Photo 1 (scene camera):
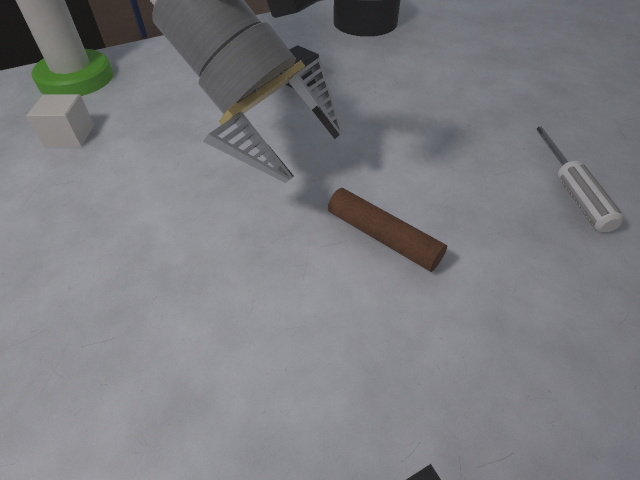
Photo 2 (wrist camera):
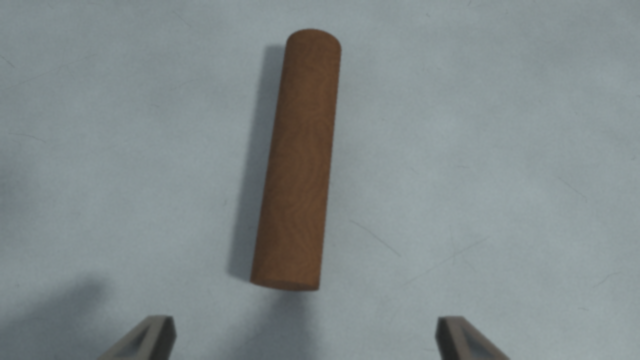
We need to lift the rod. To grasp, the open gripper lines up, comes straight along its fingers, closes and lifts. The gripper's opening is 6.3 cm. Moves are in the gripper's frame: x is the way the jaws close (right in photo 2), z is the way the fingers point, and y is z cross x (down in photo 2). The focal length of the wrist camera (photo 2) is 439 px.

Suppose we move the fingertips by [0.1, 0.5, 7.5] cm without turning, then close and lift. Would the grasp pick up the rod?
Yes
